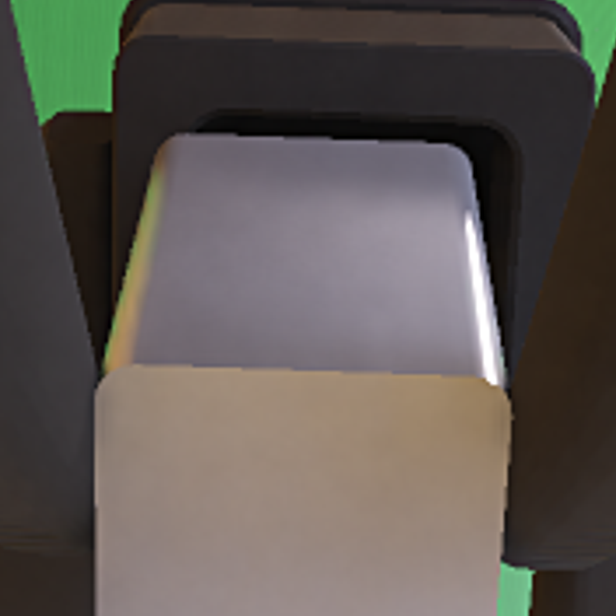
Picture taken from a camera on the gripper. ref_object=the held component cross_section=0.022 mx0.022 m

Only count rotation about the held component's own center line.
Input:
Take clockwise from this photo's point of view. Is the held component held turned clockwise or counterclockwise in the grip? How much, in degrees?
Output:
0°
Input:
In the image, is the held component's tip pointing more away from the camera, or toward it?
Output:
Away
